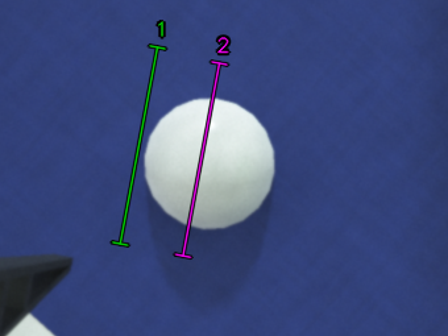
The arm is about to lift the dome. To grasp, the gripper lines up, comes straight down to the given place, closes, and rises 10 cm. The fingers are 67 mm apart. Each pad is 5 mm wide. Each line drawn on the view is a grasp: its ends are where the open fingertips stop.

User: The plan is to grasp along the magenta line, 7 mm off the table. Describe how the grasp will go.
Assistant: It's held firmly, and lifts cleanly.
